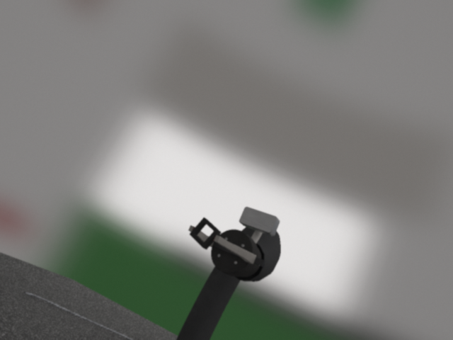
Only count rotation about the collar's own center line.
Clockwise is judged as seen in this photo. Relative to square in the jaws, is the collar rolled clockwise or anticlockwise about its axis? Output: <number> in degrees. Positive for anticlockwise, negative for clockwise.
-19
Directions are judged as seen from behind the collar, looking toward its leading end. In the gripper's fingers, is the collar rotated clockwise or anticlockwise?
anticlockwise
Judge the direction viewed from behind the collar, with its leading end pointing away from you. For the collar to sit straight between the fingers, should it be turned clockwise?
yes
